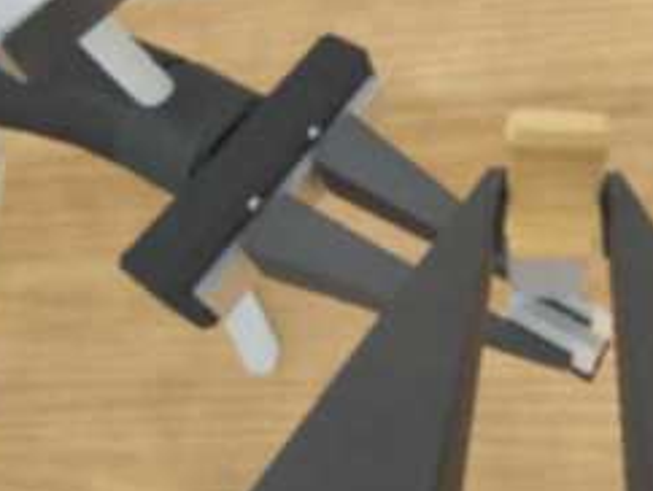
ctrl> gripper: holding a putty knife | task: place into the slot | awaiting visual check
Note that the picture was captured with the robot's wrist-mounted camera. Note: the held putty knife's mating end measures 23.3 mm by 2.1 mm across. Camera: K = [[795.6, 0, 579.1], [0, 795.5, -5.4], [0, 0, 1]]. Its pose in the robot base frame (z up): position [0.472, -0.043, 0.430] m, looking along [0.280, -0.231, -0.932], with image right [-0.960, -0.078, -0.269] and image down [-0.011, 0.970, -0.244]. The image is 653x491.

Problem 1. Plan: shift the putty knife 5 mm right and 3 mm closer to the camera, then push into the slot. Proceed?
Not yet. Tilt the putty knife's back end 2° farther from the camera, pivoting on its tip. Roll it 27° clockwise, as seen from its back end. Then make that move, and push it straight in.
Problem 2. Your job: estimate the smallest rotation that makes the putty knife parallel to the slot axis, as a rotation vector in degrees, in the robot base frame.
[2, 1, 1]
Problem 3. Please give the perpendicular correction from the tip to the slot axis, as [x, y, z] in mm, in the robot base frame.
[-5.4, 2.4, -0.4]
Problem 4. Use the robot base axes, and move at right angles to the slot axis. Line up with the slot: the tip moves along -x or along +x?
-x
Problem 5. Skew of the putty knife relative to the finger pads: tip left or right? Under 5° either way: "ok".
ok
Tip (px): (544, 297)
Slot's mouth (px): (559, 307)
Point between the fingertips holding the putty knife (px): (554, 182)
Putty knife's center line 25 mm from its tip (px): (546, 274)
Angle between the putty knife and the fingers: 50°
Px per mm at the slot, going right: 3.0
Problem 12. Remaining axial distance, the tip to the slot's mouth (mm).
Hard to tell from this far: roughly 0 to 27 mm. A closer look would settle it.
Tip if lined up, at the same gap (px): (559, 306)
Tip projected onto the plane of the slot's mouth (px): (544, 298)
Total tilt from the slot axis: 3°
